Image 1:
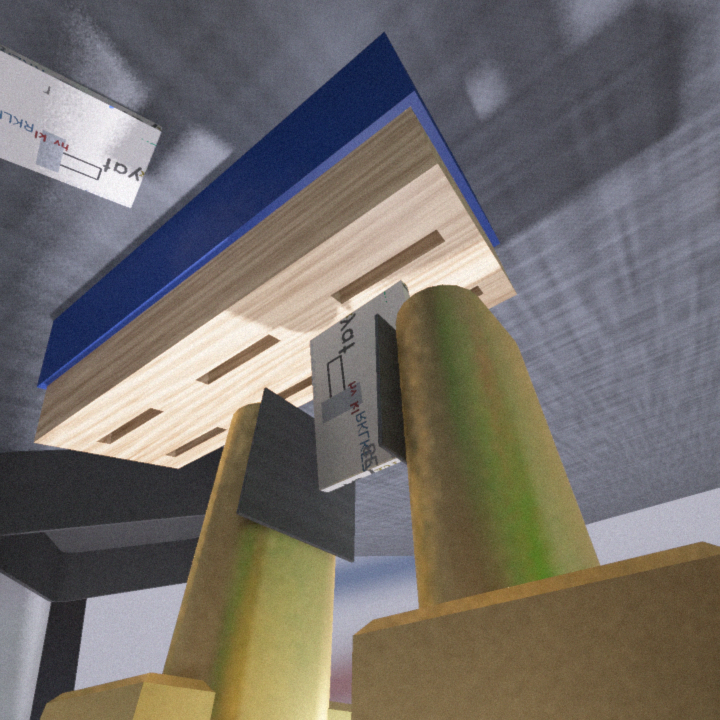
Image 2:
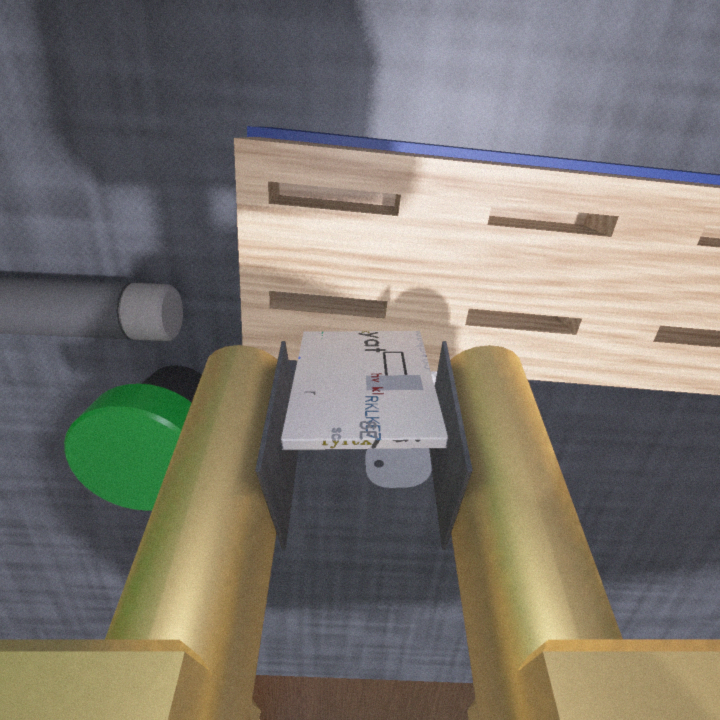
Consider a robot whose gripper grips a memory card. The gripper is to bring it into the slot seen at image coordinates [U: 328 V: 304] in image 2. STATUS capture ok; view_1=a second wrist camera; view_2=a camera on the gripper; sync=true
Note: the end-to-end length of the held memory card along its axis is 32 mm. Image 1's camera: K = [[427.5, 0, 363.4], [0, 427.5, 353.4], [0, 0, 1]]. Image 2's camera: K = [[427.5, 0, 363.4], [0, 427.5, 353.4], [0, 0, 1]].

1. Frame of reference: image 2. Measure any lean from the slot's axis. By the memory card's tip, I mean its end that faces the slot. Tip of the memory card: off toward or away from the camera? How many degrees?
Toward, 4°
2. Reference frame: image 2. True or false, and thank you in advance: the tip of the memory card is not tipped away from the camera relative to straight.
True
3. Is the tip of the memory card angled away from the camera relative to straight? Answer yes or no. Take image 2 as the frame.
no
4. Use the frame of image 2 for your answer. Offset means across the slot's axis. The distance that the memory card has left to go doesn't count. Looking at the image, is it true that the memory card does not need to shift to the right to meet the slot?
Yes
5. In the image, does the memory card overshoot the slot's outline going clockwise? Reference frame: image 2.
No.
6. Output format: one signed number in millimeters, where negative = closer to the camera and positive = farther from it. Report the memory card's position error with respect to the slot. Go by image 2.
2.5
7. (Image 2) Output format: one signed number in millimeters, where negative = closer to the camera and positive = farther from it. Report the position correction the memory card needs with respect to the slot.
-2.5
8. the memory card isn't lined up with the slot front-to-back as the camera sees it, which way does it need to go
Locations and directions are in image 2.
forward, toward the camera
